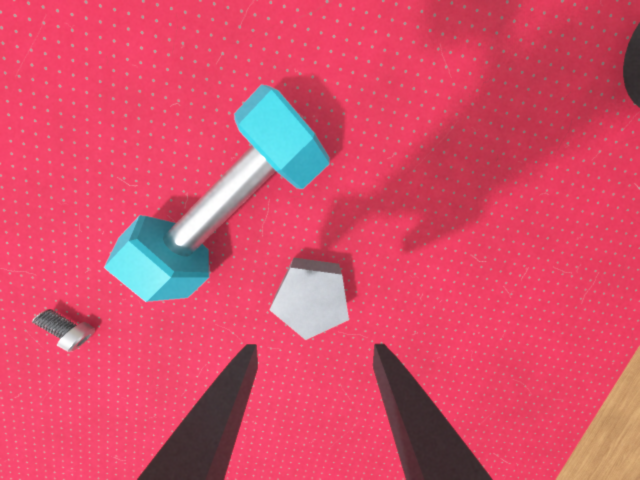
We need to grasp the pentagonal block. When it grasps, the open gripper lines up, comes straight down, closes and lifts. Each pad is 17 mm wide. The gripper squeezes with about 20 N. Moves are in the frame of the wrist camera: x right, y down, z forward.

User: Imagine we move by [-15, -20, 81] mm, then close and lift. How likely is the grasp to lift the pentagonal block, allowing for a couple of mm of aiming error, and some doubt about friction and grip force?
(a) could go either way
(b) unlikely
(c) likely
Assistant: b
